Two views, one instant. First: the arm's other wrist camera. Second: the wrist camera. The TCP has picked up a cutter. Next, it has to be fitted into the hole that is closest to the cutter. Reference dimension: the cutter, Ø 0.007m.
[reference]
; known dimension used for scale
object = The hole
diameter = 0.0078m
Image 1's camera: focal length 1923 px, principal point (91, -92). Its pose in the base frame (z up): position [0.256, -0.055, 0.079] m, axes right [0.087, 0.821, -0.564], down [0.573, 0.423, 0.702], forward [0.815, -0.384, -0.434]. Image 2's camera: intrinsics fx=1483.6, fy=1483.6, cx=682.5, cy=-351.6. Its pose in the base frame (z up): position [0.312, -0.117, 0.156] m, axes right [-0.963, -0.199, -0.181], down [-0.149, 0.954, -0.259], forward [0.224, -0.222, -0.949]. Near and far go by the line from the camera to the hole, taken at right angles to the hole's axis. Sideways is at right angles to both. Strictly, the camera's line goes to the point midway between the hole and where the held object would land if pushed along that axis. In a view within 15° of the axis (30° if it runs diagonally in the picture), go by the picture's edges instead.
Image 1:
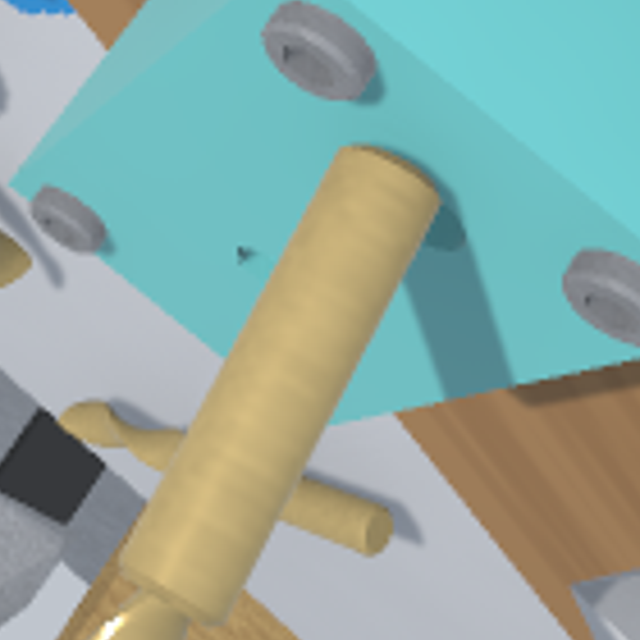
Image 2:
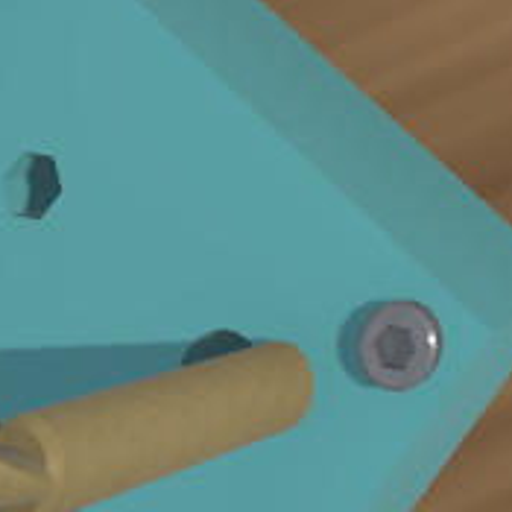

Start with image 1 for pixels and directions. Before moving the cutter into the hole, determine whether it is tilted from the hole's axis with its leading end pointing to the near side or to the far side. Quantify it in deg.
11° to the near side
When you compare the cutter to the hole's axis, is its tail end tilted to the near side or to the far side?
far side
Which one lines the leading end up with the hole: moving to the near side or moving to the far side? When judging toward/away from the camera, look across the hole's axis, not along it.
far side
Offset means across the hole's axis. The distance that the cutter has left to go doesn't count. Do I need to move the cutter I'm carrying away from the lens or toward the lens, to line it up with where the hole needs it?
I need to move it away from the lens.
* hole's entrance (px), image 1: (412, 210)
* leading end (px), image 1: (394, 167)
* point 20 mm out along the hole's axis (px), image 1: (246, 471)
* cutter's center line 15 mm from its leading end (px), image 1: (279, 385)
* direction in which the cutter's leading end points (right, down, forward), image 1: [0.50, -0.82, 0.28]
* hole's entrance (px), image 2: (220, 378)
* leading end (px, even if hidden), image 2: (283, 383)
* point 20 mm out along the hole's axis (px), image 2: (88, 436)
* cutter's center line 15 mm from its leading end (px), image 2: (159, 425)
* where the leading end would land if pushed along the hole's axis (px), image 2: (287, 382)
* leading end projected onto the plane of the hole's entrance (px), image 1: (399, 158)
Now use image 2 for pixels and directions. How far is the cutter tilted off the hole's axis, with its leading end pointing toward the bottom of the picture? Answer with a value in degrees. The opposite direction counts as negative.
4
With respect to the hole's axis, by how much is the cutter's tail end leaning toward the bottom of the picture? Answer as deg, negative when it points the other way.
-4
